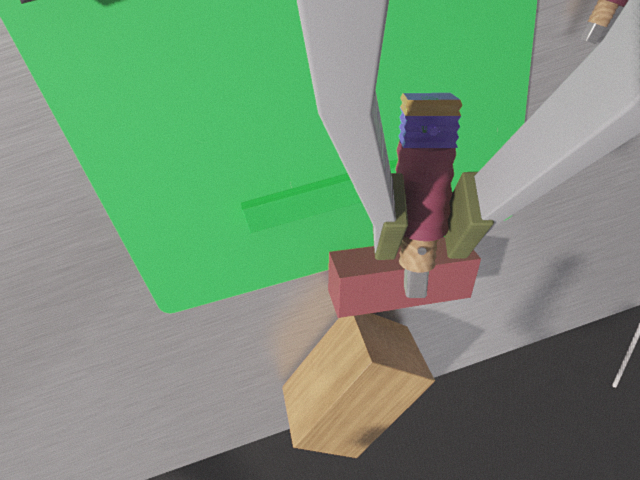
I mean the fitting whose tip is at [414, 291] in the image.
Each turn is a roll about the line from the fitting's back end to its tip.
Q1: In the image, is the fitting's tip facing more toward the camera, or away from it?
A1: away
